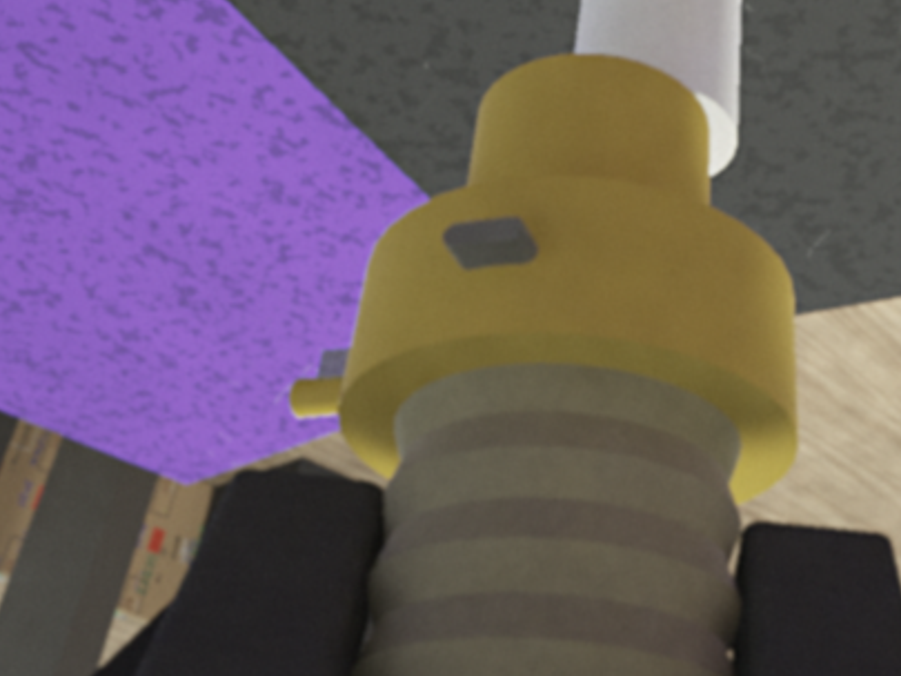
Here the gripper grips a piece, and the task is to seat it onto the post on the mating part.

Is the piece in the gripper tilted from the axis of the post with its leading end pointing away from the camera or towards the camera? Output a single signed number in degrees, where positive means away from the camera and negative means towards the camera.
0
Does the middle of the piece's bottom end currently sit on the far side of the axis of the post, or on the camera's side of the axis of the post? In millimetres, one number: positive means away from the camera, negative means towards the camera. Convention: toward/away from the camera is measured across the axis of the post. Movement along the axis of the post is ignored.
-1.5
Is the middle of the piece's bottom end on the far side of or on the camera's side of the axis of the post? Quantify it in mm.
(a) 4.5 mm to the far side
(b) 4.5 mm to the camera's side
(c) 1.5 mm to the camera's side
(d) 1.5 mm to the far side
c
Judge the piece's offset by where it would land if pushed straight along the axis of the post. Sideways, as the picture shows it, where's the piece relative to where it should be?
Too far left
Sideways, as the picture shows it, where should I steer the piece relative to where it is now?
Further right
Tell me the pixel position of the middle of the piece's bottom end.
(594, 128)
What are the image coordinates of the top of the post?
(650, 137)
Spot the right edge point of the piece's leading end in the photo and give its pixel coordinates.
(709, 137)
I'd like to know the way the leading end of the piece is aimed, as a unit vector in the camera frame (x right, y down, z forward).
[0.05, -0.80, 0.60]
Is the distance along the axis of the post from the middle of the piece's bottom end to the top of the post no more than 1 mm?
yes
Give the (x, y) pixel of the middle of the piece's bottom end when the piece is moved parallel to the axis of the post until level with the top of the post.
(595, 121)
